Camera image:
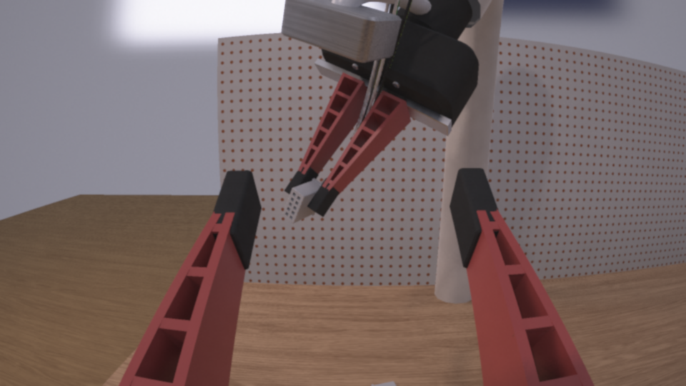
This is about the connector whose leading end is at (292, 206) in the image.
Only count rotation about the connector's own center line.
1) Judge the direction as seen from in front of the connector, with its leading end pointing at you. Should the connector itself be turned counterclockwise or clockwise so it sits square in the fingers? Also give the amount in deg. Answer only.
Counterclockwise, 5°
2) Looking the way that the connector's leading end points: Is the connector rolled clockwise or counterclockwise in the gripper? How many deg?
Counterclockwise, 5°
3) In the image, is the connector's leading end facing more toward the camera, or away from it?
Toward
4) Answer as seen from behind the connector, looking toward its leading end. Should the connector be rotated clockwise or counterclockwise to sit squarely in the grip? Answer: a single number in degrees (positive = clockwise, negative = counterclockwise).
5
